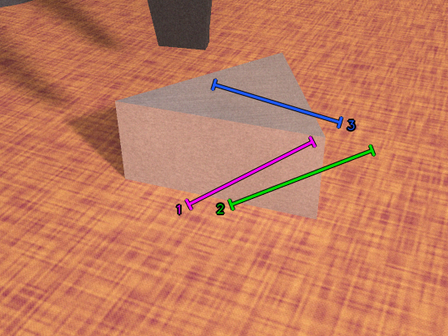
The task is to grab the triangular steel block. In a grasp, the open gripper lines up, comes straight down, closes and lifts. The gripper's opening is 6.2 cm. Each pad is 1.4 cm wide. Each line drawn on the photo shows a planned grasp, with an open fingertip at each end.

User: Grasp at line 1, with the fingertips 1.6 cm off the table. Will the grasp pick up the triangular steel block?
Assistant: No
